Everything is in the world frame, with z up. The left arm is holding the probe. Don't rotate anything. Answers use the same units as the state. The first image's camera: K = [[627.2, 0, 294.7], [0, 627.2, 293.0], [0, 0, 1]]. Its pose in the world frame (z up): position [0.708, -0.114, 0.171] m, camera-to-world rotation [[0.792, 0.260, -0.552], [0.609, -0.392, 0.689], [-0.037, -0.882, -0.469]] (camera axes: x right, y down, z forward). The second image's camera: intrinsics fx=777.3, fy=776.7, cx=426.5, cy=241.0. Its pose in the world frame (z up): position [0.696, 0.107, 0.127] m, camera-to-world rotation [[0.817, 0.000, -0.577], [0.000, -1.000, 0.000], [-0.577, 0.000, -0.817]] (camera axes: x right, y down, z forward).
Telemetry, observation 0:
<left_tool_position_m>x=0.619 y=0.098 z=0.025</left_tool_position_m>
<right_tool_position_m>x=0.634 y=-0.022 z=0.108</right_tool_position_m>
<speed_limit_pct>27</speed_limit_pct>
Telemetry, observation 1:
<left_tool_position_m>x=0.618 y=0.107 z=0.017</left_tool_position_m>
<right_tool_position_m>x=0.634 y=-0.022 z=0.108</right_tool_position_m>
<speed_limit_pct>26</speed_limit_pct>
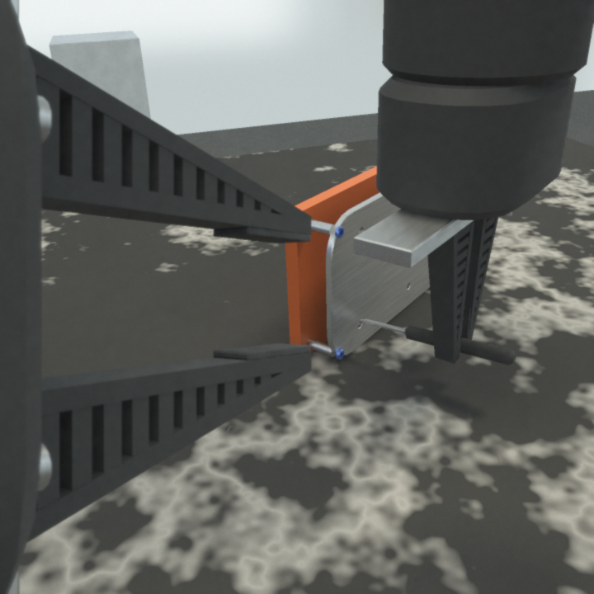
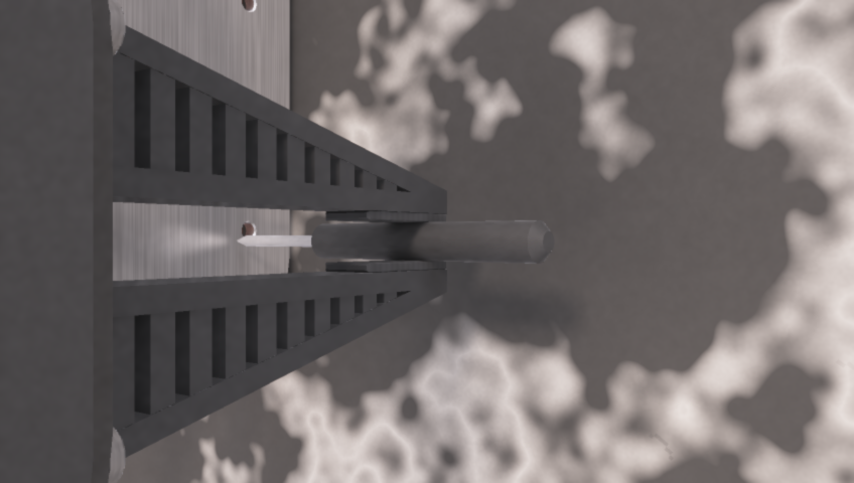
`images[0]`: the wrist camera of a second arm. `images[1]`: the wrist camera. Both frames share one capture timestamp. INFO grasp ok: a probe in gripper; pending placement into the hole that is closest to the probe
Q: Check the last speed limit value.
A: 26%

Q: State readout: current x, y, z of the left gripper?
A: x=0.618 y=0.107 z=0.017
